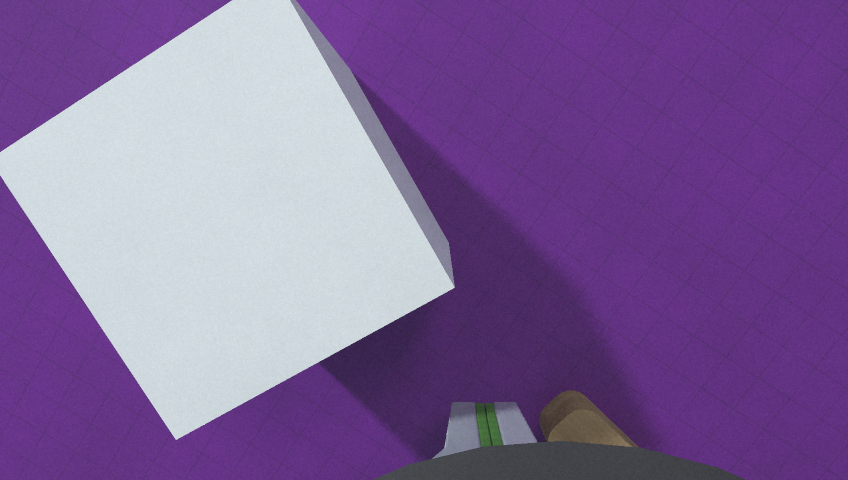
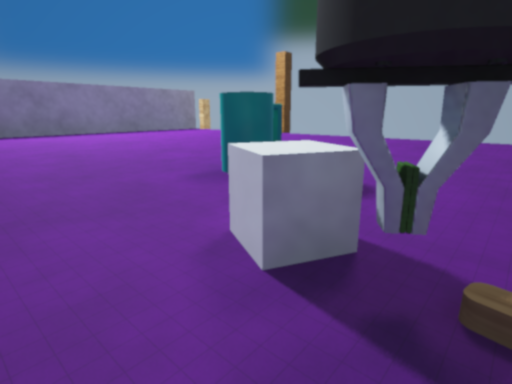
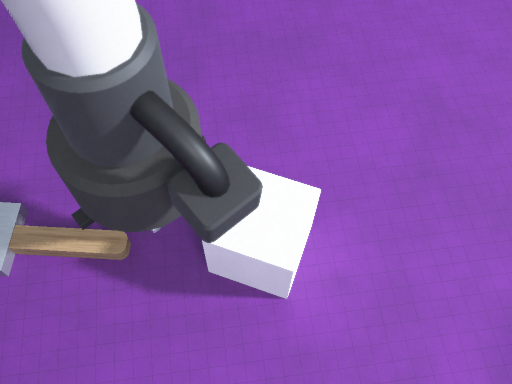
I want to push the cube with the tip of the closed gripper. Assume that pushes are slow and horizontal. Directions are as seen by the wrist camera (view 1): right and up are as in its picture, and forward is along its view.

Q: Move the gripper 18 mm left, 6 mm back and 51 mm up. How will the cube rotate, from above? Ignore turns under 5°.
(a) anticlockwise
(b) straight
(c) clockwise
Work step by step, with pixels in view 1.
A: The push goes from [483, 427] to [410, 224].
In view 1, it goes mostly up.
The center of mass is at [283, 212].
The push's line passes right of the center of mass.
Pushing up, right of the center of mass, turns it counterclockwise.
Answer: a
